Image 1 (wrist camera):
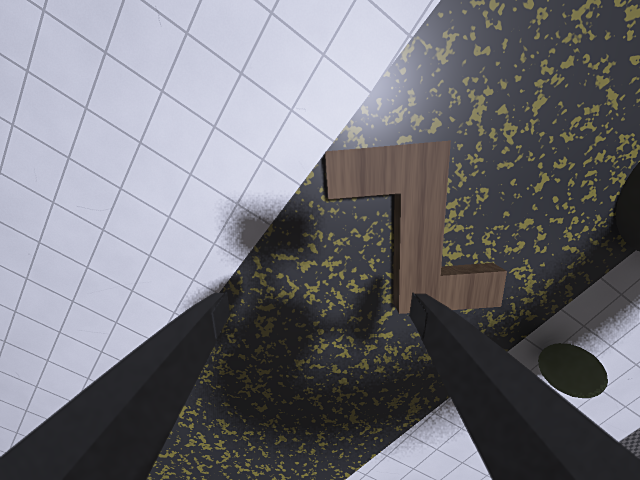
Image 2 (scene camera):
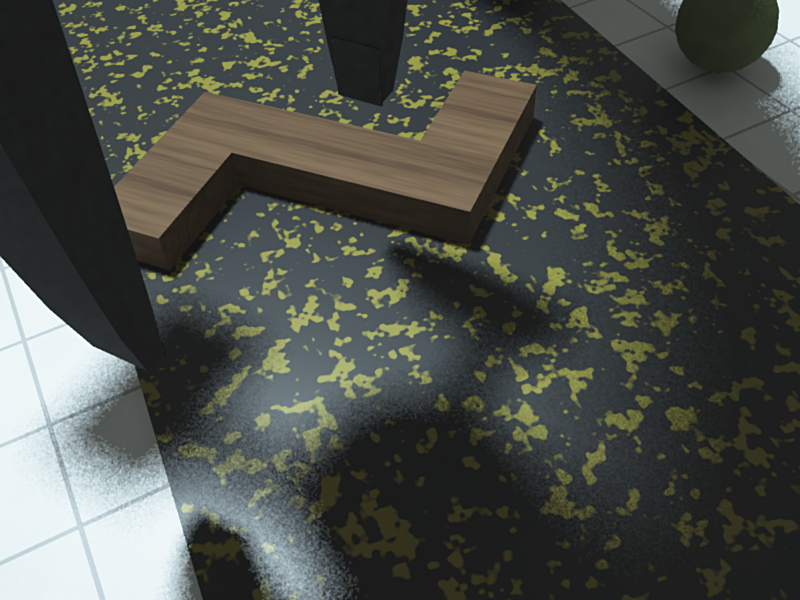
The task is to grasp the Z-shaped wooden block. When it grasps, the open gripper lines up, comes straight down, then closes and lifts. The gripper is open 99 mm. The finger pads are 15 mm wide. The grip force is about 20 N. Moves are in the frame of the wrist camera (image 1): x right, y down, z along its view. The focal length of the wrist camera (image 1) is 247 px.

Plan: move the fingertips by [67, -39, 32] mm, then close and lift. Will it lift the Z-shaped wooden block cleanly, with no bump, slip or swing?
Yes

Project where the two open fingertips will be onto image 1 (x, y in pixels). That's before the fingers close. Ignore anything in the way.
[345, 234] and [492, 234]

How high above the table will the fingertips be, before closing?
10 mm

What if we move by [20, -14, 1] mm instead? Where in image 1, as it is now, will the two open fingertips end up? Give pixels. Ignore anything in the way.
[266, 278] and [446, 278]

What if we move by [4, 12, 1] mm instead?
[236, 325] and [417, 326]

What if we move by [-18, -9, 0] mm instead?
[195, 287] and [377, 287]

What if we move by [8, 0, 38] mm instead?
[260, 289] and [402, 290]

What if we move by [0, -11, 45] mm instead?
[251, 272] and [387, 272]

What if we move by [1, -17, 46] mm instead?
[253, 264] and [388, 264]

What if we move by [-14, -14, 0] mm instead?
[203, 278] and [385, 278]

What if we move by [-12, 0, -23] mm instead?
[182, 316] and [401, 317]
